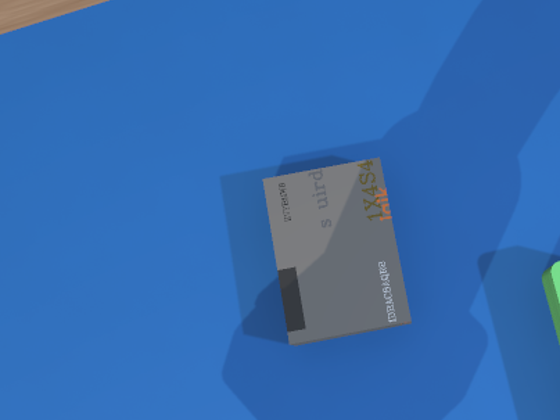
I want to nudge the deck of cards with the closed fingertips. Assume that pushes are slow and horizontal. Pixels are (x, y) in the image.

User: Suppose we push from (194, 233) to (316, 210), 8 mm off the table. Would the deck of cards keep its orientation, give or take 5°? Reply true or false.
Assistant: false
